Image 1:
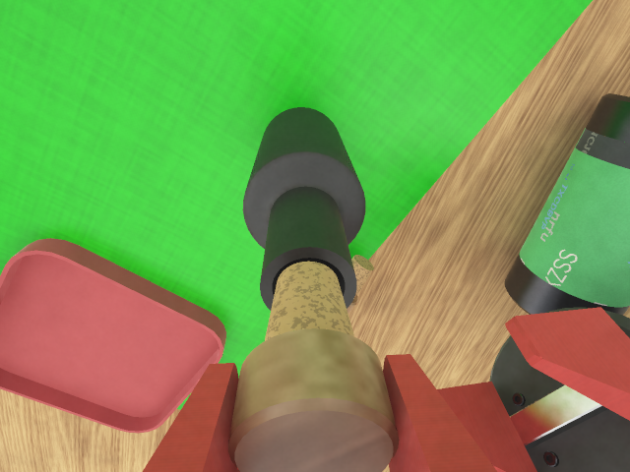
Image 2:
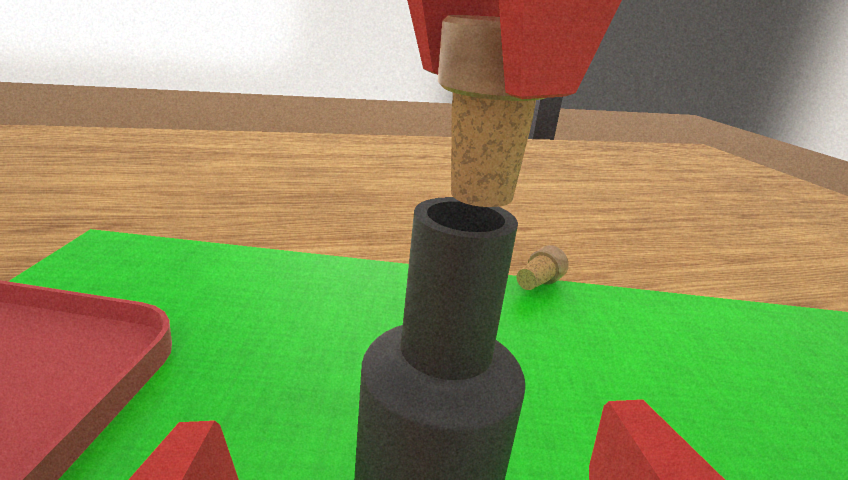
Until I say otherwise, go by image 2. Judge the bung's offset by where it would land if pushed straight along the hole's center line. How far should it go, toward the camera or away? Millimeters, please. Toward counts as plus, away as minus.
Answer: +3 mm

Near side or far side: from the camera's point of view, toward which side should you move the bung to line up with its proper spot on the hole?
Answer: Near side

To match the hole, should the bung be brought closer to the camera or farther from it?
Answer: Closer

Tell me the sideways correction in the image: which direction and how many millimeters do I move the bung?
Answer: Left, 3 mm

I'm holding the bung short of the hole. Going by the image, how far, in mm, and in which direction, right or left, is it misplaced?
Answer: 3 mm, right

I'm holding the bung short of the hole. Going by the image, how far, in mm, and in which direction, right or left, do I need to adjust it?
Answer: 3 mm, left

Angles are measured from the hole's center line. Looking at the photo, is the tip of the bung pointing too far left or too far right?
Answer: It's pointing too far right.
